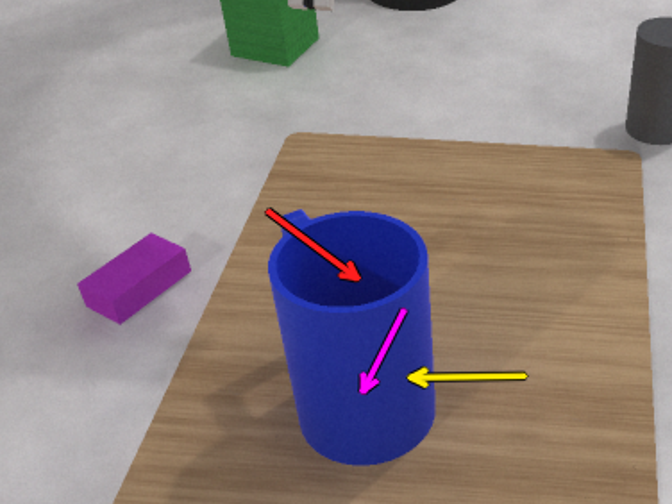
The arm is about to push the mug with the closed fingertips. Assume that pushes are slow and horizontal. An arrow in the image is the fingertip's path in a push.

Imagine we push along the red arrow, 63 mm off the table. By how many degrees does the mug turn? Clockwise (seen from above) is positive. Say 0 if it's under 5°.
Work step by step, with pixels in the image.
The push goes from (268, 211) to (357, 278).
In the image, it goes mostly right.
The center of mass is at (353, 341). Projected to the push's height, it's at (349, 312).
The push's line passes above the center of mass.
Pushing right, above the center of mass, turns it clockwise.
Answer: 14
